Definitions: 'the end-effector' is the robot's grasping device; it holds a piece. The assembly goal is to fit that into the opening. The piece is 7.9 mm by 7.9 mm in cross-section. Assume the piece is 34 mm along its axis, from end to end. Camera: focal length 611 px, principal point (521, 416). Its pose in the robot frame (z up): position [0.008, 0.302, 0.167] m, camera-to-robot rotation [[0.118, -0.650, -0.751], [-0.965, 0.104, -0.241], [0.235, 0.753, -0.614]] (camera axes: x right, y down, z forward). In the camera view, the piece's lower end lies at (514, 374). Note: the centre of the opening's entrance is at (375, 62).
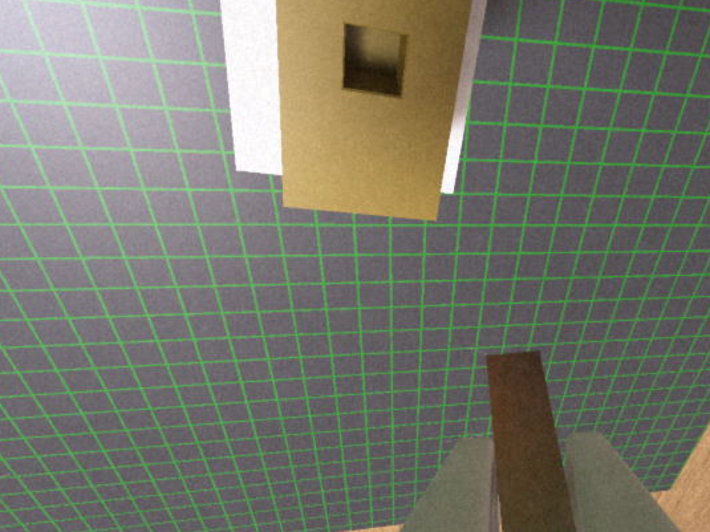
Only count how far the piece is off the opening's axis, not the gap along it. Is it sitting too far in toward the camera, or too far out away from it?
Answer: Too far out away from it
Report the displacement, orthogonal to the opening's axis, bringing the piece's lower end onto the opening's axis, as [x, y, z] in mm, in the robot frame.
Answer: [28.9, 15.5, 0.0]
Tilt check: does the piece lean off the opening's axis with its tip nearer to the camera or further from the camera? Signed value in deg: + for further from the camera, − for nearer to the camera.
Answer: +10.2
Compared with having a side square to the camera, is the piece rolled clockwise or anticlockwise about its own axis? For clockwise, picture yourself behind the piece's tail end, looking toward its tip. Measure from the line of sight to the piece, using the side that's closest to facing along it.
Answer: Clockwise
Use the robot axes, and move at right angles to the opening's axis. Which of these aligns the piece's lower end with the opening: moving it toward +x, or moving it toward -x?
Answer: +x
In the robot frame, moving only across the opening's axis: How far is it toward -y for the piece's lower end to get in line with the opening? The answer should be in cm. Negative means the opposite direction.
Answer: -1.55
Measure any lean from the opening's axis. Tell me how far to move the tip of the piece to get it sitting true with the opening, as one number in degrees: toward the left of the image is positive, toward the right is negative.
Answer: 6.4°
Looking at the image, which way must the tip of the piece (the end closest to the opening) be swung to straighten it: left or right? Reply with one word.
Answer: left
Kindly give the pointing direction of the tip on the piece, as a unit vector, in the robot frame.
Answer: [-0.14, -0.15, -0.98]
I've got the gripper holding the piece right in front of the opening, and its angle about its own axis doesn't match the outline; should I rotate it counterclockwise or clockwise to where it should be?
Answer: Rotate it 15.7° clockwise.
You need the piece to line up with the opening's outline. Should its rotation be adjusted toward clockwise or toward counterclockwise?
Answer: It should be adjusted toward clockwise.
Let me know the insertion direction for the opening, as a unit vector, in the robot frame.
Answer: [0.00, 0.00, -1.00]
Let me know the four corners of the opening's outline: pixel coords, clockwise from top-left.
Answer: (345, 24), (407, 36), (401, 97), (343, 88)
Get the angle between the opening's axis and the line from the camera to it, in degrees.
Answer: 20.3°
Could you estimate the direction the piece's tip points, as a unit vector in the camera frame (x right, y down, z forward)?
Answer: [-0.10, -0.66, 0.74]
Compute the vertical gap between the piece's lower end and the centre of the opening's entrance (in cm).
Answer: 3.79 cm
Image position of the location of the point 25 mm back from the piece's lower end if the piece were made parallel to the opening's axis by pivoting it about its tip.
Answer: (559, 515)
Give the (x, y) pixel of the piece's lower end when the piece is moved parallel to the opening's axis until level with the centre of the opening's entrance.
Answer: (468, 231)
